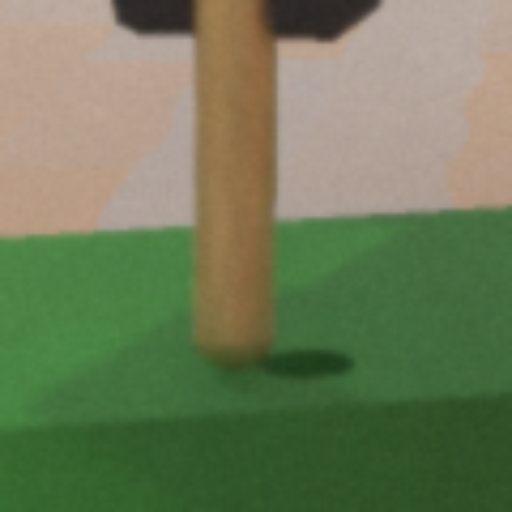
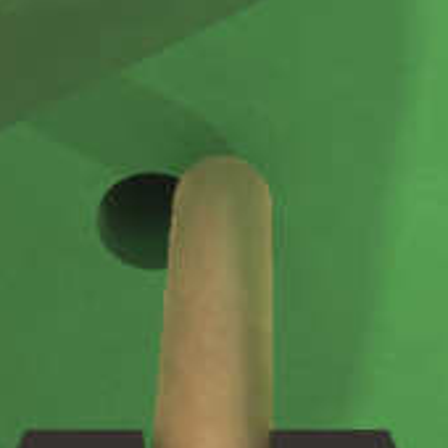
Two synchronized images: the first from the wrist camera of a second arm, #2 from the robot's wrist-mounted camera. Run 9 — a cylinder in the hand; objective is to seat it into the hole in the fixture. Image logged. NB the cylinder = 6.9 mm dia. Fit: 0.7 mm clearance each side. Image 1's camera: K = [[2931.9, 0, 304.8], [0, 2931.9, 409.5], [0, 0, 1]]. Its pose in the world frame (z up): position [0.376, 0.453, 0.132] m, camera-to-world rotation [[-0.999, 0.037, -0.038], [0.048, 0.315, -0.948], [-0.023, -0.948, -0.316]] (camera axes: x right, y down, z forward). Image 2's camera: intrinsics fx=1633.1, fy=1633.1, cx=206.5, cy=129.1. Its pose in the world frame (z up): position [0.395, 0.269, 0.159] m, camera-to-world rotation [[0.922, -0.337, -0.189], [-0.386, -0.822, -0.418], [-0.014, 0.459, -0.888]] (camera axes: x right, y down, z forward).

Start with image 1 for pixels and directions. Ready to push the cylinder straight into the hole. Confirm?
No. Swing the cylinder's back end 2.7° toward the viewer, pivoting on its tip. Shift the cylinder 6.1 mm to the right and 1.6 mm away from the viewer. Then guide it straight in.
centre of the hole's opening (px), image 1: x=306, y=363
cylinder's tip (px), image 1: x=234, y=369
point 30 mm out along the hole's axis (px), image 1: x=298, y=13
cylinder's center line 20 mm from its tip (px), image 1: x=235, y=135
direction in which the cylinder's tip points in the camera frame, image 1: [-0.01, 0.96, 0.27]
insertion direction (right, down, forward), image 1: [0.02, 0.95, 0.32]
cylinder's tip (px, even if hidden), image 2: x=223, y=178
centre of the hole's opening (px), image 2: x=152, y=222
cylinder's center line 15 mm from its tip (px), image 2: x=218, y=305
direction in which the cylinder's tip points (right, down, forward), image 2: [0.03, -0.51, 0.86]
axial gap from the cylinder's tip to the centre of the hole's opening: 0.2 mm
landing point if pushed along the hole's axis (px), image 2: x=223, y=177
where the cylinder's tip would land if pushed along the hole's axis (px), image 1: x=234, y=371
